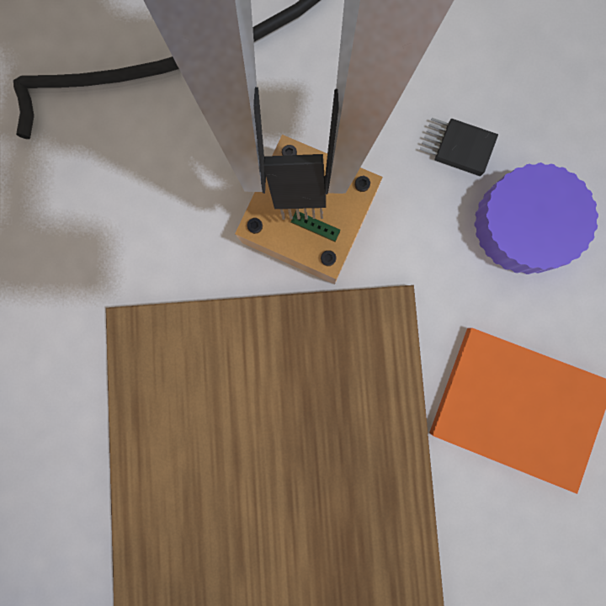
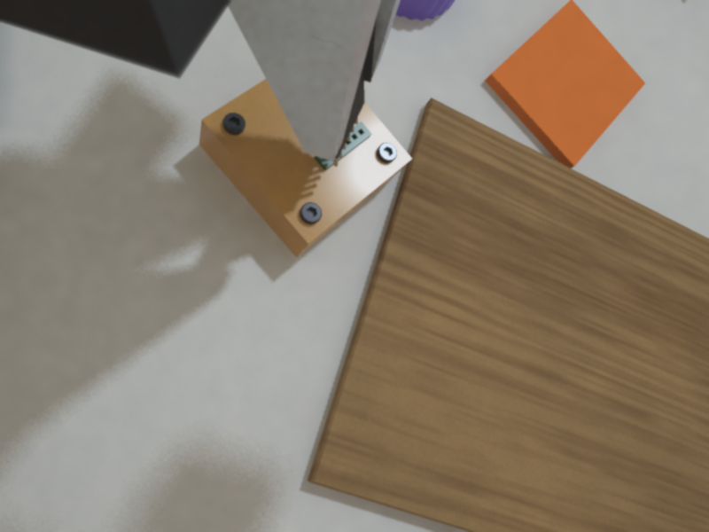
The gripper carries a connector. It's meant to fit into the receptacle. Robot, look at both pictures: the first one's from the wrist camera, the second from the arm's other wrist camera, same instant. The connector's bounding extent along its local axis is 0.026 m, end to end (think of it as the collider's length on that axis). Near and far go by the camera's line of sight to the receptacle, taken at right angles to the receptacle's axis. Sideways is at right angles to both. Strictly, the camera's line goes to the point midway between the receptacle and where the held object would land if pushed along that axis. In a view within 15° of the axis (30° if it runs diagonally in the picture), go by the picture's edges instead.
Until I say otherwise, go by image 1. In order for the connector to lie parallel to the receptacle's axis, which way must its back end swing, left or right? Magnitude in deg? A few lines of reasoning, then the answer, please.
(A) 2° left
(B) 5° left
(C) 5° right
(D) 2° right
Bottom at [302, 218]
20 mm back along its center line: [295, 174]
If it were straight, that would be at [299, 197]
The difference has a component of 2.2 px left
At about 3.53 px/mm, that's 2.2 / 3.53 = 0.6 mm
Its back end leans asin(0.6 / 20) = 2° that way, so its bottom points right
Answer: D

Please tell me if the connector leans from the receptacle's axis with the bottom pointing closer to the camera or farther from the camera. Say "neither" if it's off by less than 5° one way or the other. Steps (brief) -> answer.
Bottom at [302, 218]
20 mm back along its center line: [295, 174]
If it were straight, that would be at [299, 197]
The difference has a component of 24.5 px farther from the camera
At about 3.43 px/mm, that's 24.5 / 3.43 = 7.1 mm
Its back end leans asin(7.1 / 20) = 21° that way, so its bottom points closer to the camera
Answer: Closer

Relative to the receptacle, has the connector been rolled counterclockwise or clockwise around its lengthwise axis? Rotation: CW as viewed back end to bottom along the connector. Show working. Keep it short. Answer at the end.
Across its bottom, its midline runs from [282, 218] to [323, 217]
Matched to the receptacle, that would run from [284, 212] to [321, 224]
So it's rolled about 23° counterclockwise
Answer: Counterclockwise

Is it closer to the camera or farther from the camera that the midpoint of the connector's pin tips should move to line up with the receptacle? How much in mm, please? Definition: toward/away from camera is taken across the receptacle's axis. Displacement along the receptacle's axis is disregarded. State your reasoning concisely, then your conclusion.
Image 1: bottom at [302, 218], receptacle at [315, 225]
Image 2: bottom at [346, 143], receptacle at [344, 144]
Let g be the gap along the axis, d the offset away from image 1's camera, and s the offset to the right in image 1
s ≈ -4.2 mm
In image 1 it looks 2.6 mm out along the axis: 0.27 g + 0.96 d + 0.05 s = 2.6
In image 2 it looks 0.4 mm out along the axis: 0.52 g - 0.2 d + 0.83 s = 0.4
Solving: g = 7.8 mm, d = 0.7 mm
Answer: 0.7 mm closer

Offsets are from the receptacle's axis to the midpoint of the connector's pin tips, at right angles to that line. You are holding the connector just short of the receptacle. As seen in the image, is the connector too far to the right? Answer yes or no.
No

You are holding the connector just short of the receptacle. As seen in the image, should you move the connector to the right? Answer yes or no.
Yes
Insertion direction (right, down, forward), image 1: [0.04, 0.08, 1.00]
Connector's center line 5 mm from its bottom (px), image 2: [345, 132]
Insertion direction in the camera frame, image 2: [-0.31, 0.22, 0.92]
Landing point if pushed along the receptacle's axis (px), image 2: [337, 156]
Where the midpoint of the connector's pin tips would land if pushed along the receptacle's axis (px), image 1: [303, 224]
